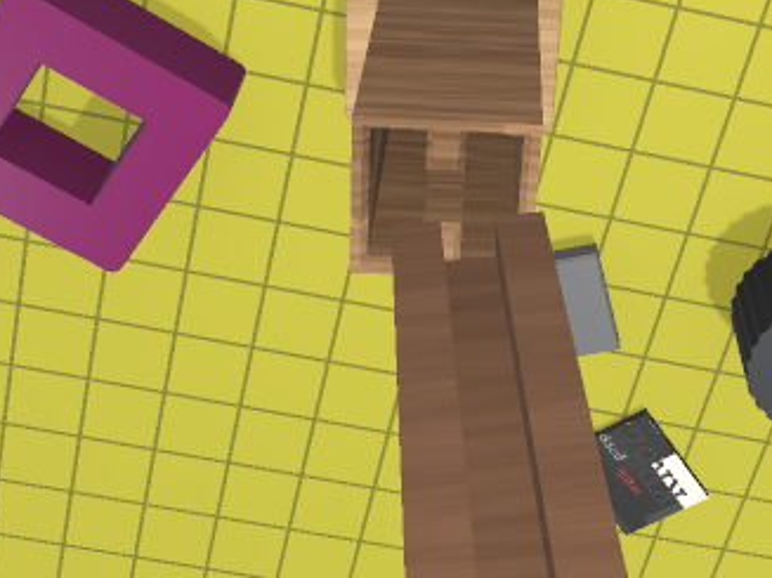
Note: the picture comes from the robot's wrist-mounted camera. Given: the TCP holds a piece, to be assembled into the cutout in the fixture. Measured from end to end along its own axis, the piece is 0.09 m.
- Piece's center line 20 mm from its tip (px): (483, 384)
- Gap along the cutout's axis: 12.3 mm
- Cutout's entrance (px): (443, 200)

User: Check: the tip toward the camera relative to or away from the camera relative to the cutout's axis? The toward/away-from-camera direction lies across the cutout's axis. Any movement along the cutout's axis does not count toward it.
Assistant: Away

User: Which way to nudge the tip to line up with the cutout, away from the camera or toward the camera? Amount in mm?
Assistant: 2.9 mm toward

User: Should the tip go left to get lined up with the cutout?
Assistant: Yes

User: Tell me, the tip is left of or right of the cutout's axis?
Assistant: Right

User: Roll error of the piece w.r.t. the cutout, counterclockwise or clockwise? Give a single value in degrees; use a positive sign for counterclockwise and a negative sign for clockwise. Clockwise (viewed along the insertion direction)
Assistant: 5

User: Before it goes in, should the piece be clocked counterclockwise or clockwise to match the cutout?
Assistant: clockwise

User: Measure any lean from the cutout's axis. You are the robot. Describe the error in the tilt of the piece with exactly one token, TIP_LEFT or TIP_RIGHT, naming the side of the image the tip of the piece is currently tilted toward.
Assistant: TIP_LEFT
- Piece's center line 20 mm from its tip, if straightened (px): (463, 384)
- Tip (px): (469, 275)
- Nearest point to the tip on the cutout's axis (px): (438, 255)
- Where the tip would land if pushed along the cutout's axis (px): (472, 219)

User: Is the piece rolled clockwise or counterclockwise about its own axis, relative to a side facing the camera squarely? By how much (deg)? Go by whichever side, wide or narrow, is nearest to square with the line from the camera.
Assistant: 4 degrees clockwise
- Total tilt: 7 degrees
